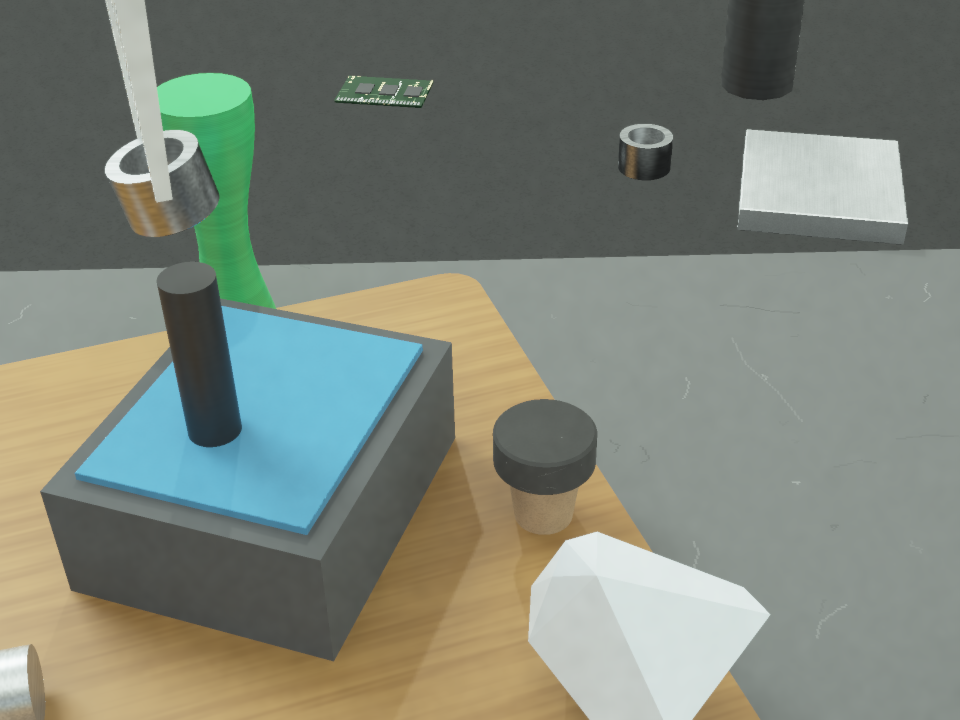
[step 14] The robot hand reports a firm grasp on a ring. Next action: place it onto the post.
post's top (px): [186, 277]
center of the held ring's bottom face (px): [174, 209]
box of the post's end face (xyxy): [156, 261, 215, 293]
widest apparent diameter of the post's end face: 60 px
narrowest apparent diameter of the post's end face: 31 px
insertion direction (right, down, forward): [0.02, 0.80, 0.60]
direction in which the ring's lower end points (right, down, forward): [0.21, 0.74, 0.64]
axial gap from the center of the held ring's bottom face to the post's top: 22.4 mm
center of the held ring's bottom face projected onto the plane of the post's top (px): [187, 275]
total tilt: 11°
